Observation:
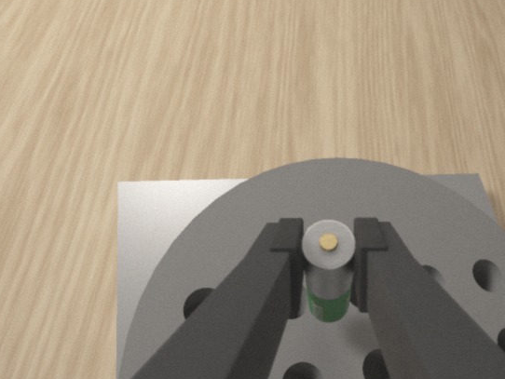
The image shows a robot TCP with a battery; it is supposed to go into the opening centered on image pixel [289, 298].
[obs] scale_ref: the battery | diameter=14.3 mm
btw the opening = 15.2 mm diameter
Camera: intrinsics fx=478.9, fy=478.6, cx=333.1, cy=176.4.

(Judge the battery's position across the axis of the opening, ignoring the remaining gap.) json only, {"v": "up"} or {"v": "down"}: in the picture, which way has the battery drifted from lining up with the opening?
{"v": "down"}
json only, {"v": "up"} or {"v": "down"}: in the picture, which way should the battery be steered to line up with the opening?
{"v": "up"}
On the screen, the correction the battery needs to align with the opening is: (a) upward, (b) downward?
(a) upward
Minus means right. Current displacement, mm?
-11.3 mm
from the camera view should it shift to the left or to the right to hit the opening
to the left
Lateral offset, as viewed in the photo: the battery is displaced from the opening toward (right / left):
Right
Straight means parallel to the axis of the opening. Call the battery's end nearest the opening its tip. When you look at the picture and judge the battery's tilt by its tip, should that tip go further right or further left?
The tip should go further left.
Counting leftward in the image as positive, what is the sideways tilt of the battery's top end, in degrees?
17°
